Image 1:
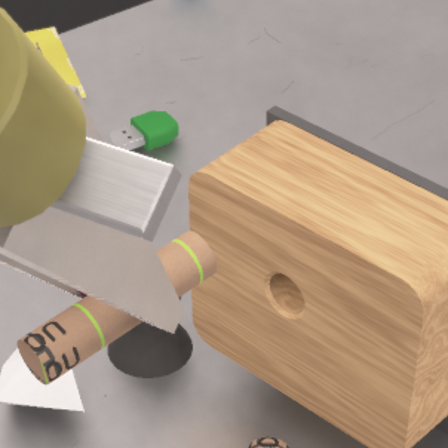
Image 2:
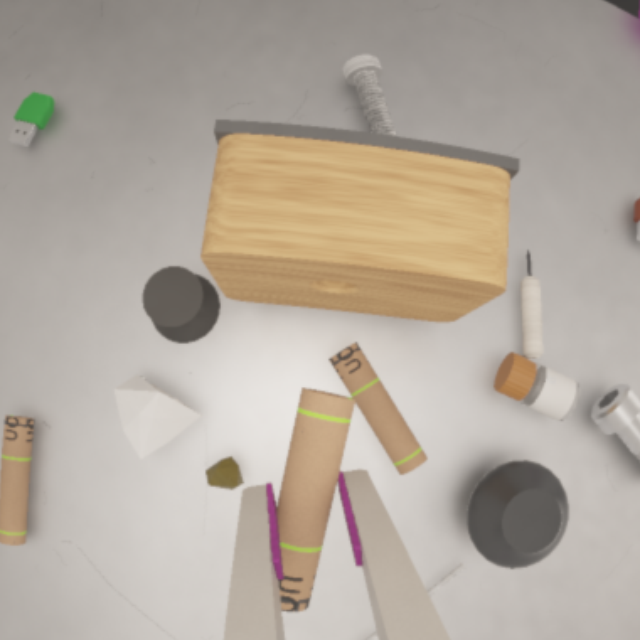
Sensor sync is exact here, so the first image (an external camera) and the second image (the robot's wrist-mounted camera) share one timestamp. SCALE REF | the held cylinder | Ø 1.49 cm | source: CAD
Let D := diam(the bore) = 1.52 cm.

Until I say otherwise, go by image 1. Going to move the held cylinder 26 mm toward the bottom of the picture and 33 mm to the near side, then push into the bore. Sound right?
No. That move goes the wrong way. Tilt the held cylinder's tail end 9° to the near side, pivoting on its tip. Shift the held cylinder 26 mm toward the bottom of the picture and 33 mm to the far side. Then guide it straight in.
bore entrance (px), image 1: (284, 295)
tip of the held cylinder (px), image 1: (200, 252)
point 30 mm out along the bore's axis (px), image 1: (222, 342)
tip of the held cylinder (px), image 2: (328, 393)
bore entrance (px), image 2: (334, 287)
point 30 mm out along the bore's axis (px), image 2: (326, 372)
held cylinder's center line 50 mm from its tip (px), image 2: (291, 566)
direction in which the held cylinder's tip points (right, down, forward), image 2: [0.22, -0.97, -0.10]
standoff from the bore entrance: 38 mm
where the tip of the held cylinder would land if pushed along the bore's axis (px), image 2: (342, 254)
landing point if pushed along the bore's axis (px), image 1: (286, 192)
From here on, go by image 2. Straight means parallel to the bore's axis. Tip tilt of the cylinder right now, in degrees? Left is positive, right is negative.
-7°
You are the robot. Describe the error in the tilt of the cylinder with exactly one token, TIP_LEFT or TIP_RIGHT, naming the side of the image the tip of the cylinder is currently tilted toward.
TIP_RIGHT
